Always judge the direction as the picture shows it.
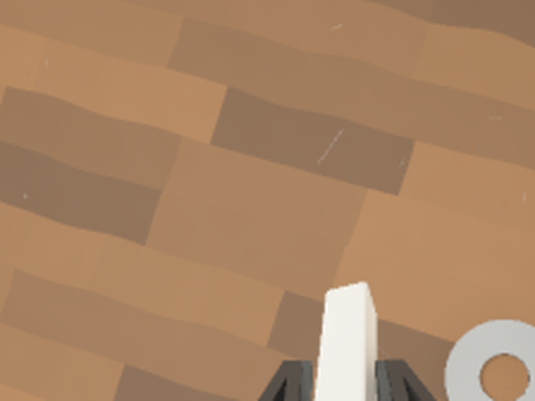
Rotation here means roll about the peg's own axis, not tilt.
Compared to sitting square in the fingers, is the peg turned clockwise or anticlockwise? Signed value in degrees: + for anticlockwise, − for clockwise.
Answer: 16
